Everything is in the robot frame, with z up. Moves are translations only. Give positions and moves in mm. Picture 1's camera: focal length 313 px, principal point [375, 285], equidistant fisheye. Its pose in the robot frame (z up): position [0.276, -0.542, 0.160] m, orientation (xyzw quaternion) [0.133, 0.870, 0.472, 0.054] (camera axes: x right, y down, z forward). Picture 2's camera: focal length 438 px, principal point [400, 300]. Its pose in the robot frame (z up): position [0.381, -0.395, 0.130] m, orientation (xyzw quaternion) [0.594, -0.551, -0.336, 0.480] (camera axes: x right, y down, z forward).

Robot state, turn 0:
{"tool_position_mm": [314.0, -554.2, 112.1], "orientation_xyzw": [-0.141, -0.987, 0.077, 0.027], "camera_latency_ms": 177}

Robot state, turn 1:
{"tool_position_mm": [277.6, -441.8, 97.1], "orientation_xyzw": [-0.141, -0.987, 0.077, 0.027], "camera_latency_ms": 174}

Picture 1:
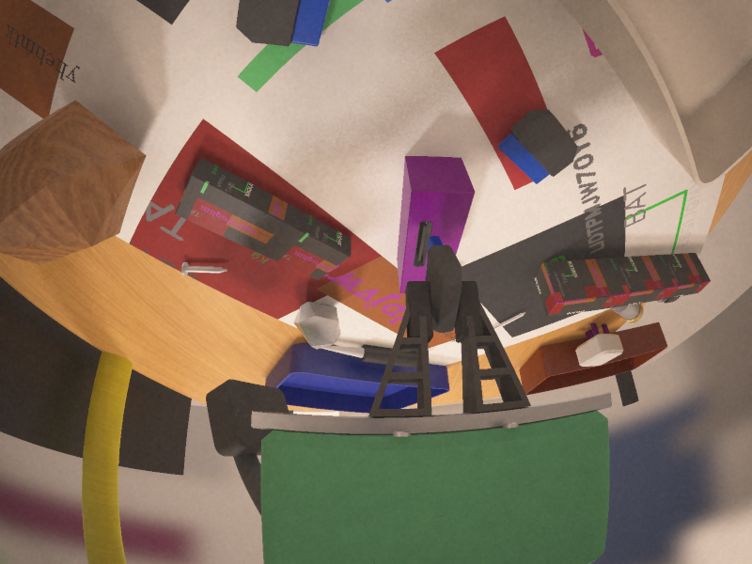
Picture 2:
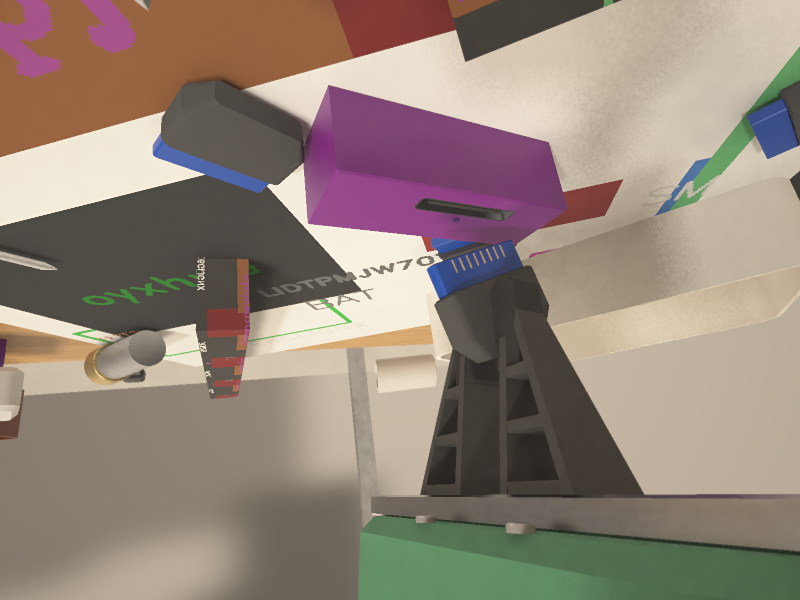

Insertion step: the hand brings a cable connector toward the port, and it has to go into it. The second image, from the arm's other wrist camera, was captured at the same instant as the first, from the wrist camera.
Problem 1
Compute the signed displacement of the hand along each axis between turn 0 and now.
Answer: [-36.4, 112.4, -15.0]

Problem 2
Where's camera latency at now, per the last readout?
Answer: 174 ms

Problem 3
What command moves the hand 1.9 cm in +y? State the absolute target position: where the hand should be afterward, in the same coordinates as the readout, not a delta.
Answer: [277.6, -422.8, 97.1]

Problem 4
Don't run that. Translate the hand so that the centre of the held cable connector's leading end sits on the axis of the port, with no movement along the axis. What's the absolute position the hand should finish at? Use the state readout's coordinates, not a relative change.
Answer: [279.9, -442.0, 97.1]
